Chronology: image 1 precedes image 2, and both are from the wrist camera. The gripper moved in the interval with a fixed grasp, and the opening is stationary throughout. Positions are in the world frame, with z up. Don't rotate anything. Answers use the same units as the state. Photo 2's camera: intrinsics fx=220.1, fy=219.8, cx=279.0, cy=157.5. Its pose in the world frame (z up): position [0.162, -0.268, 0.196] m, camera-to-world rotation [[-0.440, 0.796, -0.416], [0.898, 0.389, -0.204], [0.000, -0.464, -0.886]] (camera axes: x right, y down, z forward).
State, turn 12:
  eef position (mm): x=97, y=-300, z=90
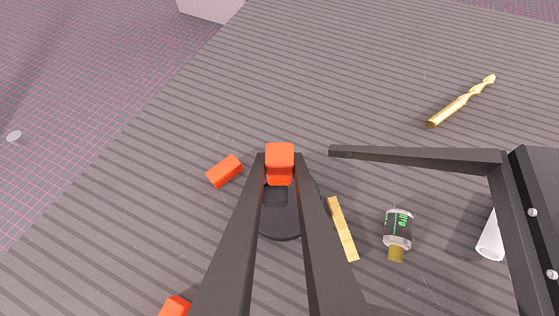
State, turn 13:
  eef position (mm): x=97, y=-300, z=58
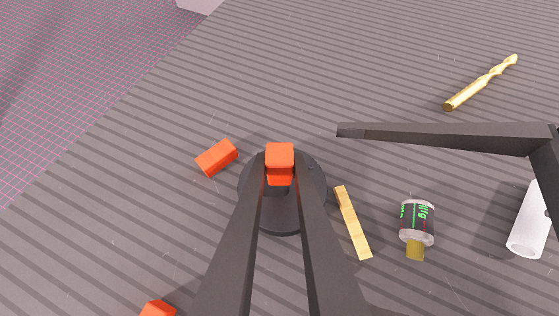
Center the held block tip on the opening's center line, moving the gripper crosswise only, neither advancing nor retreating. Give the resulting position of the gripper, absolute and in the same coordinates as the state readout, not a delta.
x=99, y=-304, z=58

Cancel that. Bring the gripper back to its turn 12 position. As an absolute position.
x=97, y=-300, z=90

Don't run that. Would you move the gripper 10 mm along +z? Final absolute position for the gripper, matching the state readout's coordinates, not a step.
x=97, y=-300, z=68
